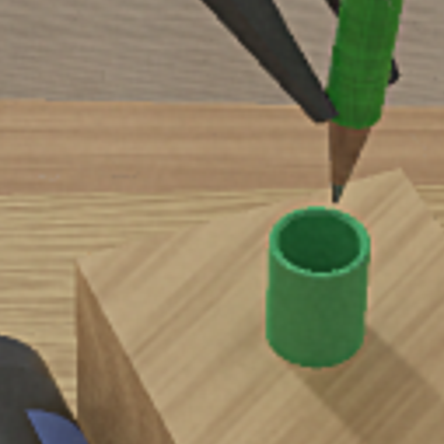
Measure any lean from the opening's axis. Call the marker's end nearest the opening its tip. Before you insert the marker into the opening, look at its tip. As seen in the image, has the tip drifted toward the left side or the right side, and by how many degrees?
The left side, 6 degrees

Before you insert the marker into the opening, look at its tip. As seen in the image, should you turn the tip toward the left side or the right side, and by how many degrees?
The right side, 6 degrees

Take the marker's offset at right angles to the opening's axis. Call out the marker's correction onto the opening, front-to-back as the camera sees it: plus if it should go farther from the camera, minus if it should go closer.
-3 mm

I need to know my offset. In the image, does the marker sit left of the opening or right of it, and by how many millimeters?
Right of it, 3 mm

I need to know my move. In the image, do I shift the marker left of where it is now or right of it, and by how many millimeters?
Left of it, 3 mm

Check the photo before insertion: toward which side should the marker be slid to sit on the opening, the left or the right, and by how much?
The left, 3 mm

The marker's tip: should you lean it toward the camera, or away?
away
